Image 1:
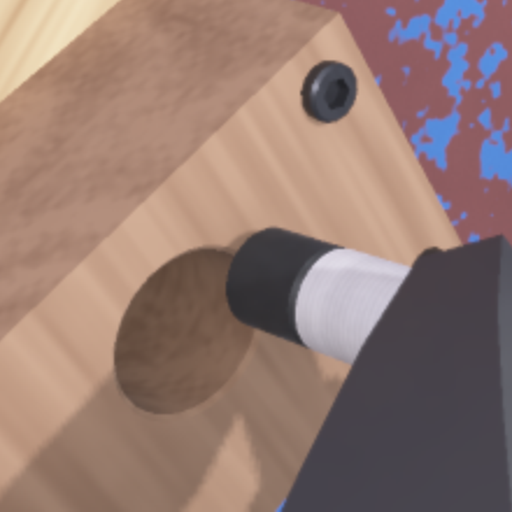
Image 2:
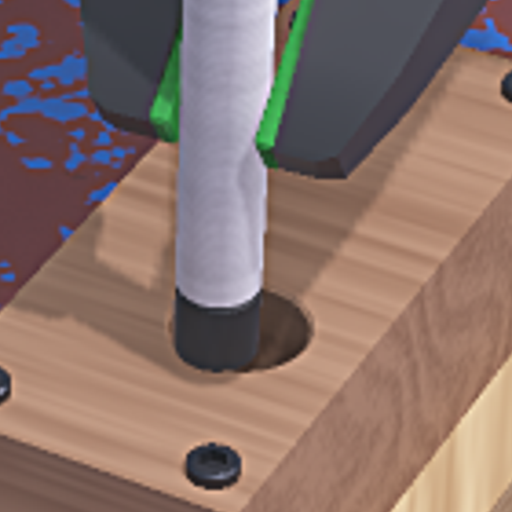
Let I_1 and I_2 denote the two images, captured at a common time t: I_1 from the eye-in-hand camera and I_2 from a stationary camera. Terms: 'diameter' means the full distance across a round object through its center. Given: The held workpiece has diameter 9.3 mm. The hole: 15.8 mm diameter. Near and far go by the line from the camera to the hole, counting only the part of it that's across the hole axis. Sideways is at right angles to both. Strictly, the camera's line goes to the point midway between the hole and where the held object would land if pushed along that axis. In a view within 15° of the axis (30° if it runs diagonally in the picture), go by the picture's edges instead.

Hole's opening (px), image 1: (192, 333)
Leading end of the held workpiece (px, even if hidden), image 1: (258, 274)
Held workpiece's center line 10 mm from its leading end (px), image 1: (331, 299)
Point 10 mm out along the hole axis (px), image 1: (259, 371)
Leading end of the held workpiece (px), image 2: (215, 349)
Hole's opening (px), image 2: (239, 325)
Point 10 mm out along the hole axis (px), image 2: (242, 253)
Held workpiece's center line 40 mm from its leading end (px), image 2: (226, 63)
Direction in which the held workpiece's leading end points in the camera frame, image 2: [0.03, 0.67, 0.74]
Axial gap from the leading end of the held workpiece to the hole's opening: 2.1 mm
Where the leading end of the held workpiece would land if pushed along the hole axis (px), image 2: (215, 364)
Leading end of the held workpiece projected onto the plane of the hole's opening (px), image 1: (245, 267)
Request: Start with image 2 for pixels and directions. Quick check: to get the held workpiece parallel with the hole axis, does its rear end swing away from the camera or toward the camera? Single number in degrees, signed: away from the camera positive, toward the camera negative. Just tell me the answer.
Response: +5.1
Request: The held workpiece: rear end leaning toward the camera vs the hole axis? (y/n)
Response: Yes
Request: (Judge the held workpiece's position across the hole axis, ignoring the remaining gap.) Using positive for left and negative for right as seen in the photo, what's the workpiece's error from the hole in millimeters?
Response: +2.5 mm
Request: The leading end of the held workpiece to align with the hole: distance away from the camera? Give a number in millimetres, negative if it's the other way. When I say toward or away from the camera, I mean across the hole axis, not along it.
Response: +7.2
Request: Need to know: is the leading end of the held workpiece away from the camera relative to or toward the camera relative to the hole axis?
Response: Toward
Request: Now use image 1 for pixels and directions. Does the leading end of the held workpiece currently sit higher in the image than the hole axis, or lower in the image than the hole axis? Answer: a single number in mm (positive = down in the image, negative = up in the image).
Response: -7.4
